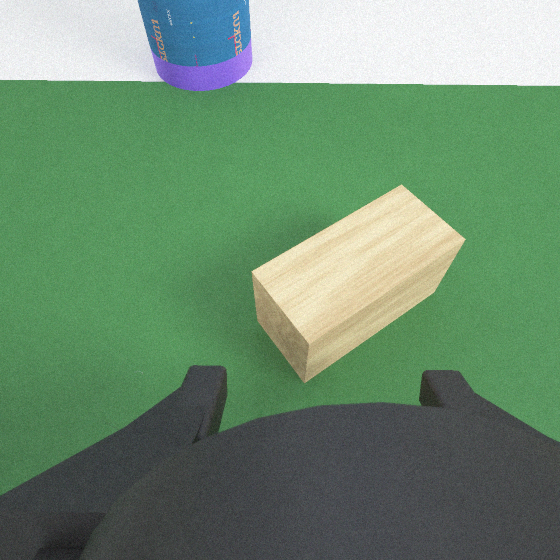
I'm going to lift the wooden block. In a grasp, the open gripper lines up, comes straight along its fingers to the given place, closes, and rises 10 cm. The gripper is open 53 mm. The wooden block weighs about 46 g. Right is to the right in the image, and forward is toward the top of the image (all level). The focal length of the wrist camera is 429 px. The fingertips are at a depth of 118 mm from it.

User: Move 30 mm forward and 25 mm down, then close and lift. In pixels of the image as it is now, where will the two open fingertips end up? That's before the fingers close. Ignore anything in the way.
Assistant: [240, 322] and [386, 325]

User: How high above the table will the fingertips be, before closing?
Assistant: 14 mm

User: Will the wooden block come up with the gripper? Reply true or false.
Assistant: false

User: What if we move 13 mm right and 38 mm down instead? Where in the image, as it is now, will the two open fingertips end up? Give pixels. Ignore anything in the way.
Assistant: [276, 416] and [428, 419]
